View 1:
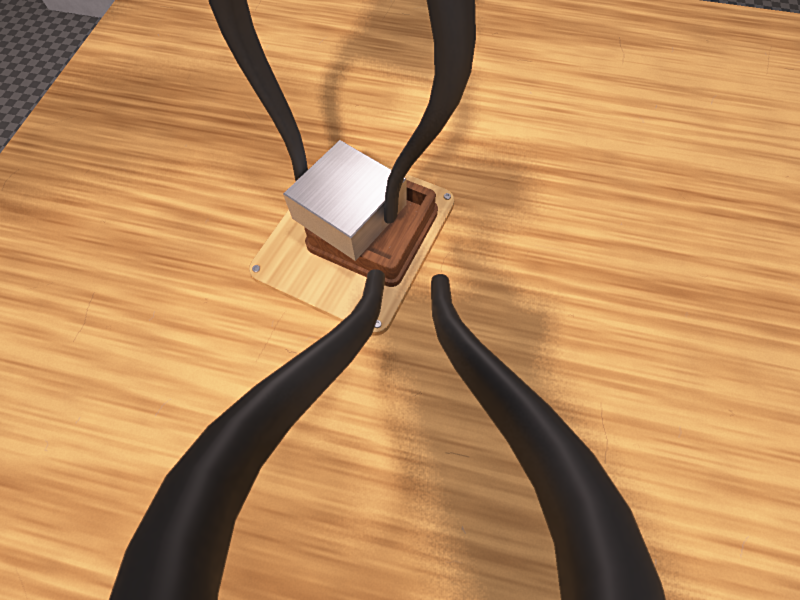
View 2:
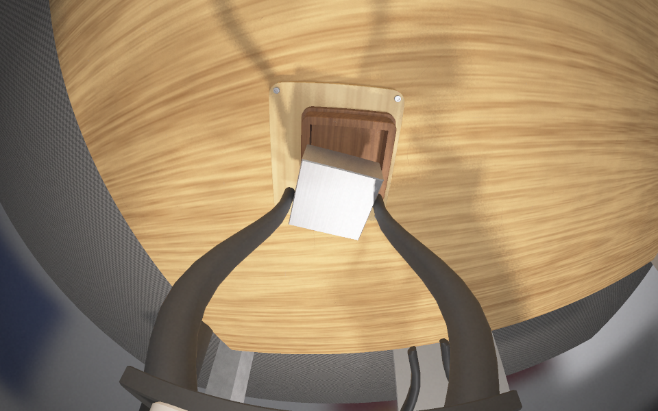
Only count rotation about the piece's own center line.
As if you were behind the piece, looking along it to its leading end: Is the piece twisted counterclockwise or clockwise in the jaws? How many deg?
clockwise, 11 degrees

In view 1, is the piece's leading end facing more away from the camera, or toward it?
away
